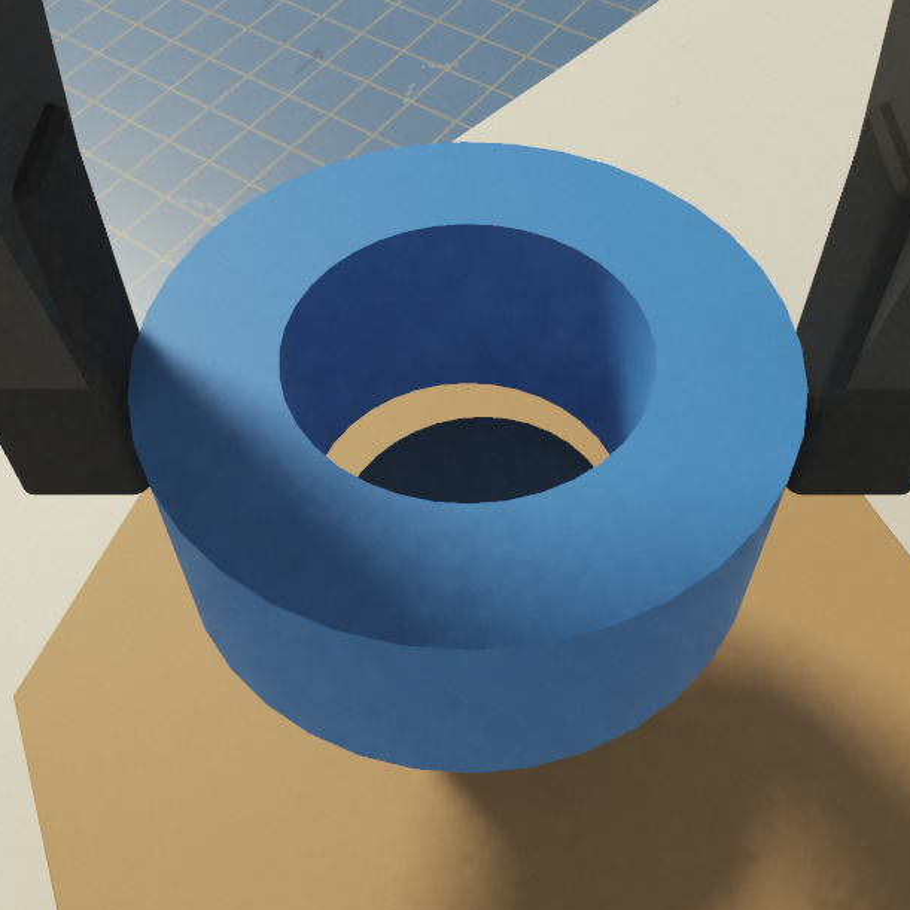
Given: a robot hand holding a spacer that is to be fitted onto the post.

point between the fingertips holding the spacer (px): (467, 451)
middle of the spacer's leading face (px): (467, 502)
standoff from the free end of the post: 5.6 mm
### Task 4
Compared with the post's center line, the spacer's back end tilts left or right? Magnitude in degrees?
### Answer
right, 6.0 deg
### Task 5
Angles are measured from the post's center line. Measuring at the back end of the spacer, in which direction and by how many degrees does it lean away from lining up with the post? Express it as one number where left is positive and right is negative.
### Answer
-6.0°
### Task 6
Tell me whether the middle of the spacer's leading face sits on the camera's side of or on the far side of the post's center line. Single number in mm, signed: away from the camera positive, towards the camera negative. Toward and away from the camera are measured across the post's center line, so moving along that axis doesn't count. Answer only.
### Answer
-0.4
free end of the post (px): (474, 534)
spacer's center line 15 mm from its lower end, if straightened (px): (446, 386)
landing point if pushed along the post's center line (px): (474, 537)
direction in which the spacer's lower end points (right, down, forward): [0.00, 0.61, 0.79]
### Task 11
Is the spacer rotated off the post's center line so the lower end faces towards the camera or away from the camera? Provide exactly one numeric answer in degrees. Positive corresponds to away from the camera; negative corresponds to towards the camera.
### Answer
-3.0
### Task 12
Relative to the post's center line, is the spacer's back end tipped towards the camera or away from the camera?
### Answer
away
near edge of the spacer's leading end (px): (519, 770)
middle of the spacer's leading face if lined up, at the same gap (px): (467, 498)
